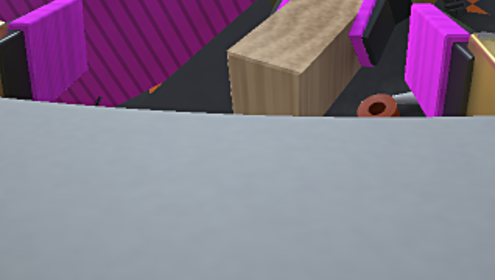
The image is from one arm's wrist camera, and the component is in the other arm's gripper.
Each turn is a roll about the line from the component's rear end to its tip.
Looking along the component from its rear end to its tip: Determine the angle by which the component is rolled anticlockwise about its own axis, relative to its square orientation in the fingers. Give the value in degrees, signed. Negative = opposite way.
12
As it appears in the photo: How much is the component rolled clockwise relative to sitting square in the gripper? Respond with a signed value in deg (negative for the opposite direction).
12
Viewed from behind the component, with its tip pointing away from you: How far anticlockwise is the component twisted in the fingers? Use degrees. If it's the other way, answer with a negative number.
12
